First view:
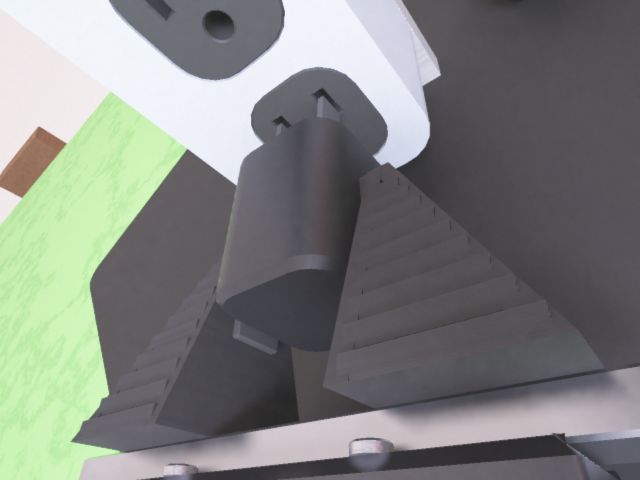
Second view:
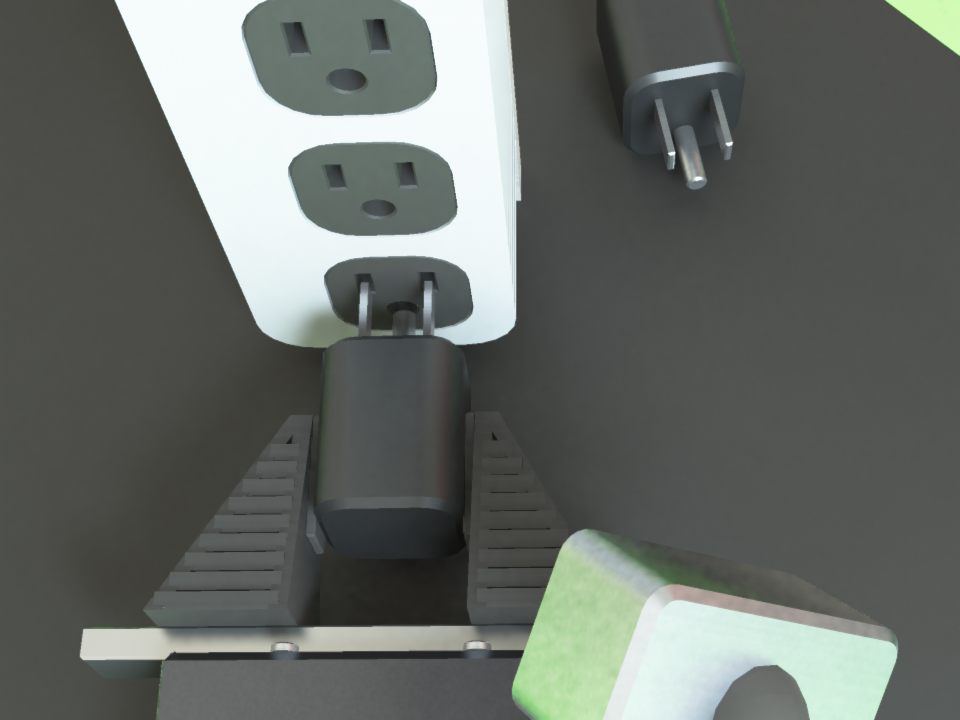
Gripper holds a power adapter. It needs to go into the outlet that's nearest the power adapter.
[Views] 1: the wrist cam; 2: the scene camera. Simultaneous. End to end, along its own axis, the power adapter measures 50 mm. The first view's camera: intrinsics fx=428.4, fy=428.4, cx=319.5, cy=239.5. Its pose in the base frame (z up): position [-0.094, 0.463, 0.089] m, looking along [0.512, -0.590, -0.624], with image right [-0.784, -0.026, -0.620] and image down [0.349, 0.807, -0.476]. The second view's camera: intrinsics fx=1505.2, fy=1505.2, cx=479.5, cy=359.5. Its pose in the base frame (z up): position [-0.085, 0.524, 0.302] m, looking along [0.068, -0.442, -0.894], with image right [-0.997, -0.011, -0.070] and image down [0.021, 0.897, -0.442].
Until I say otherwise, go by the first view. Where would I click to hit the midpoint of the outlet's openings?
(320, 130)
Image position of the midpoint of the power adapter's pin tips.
(321, 132)
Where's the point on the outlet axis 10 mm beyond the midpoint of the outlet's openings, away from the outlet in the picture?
(318, 158)
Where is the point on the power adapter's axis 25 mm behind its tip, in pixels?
(318, 209)
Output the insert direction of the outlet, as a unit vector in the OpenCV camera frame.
[0.03, -0.81, 0.59]
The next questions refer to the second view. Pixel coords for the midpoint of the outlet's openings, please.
(399, 295)
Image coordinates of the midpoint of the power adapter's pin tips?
(401, 300)
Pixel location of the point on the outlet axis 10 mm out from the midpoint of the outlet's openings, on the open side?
(397, 339)
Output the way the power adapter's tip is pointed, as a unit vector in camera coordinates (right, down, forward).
[0.01, -0.90, 0.44]
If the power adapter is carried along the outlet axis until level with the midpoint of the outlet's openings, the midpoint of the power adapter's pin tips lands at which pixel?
(401, 295)
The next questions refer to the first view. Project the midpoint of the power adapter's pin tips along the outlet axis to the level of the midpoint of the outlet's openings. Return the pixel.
(321, 129)
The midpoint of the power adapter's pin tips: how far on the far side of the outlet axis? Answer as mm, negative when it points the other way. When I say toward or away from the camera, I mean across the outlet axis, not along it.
-0.2
